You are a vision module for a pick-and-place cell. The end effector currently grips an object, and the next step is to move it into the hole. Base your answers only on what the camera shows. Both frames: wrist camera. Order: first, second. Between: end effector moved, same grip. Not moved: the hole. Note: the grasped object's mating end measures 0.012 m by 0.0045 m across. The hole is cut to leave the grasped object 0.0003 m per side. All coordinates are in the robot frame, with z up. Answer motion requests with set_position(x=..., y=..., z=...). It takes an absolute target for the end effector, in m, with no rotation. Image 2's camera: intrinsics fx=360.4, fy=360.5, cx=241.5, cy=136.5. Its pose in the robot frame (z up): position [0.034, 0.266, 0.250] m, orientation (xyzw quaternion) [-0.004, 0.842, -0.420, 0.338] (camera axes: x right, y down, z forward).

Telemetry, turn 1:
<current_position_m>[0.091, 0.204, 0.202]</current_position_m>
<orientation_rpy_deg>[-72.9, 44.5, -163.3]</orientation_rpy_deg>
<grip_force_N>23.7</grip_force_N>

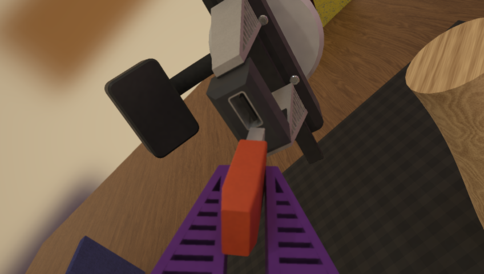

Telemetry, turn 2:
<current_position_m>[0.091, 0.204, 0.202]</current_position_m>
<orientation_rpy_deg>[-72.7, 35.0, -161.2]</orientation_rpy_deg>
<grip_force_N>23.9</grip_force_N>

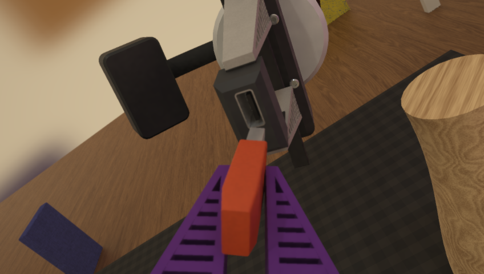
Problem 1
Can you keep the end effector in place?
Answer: set_position(x=0.091, y=0.204, z=0.202)
